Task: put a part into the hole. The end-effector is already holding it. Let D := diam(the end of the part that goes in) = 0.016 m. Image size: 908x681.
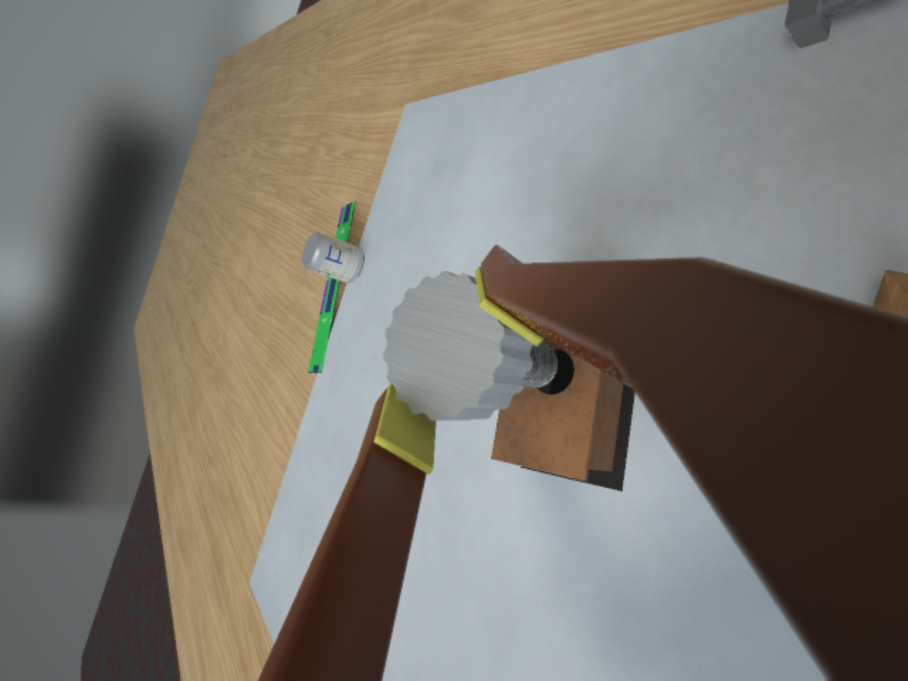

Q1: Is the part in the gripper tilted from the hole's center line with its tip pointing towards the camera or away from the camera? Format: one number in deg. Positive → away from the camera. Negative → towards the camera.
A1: 4
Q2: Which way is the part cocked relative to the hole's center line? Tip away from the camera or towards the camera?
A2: Away
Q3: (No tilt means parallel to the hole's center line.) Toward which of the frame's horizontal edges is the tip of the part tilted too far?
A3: Toward the top edge
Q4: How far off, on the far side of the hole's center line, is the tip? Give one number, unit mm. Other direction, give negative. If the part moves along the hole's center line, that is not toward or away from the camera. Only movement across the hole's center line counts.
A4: -0.1
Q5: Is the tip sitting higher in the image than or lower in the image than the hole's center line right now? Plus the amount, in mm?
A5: 0.4 mm higher
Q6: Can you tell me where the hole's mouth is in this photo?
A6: (552, 371)
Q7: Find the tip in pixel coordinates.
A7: (537, 364)
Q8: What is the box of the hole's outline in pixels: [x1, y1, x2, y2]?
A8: [531, 348, 574, 394]
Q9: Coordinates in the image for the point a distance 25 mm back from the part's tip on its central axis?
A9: (500, 356)
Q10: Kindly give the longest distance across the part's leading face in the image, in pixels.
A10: 42
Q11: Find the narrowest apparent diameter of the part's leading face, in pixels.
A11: 38
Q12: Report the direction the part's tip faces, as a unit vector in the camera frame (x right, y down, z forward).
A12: [0.58, 0.13, 0.81]
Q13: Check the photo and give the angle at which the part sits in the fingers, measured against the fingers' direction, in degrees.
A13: 46
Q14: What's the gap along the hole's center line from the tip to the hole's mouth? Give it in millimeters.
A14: 11.6 mm
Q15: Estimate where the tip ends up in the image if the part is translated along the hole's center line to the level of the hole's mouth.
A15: (552, 370)
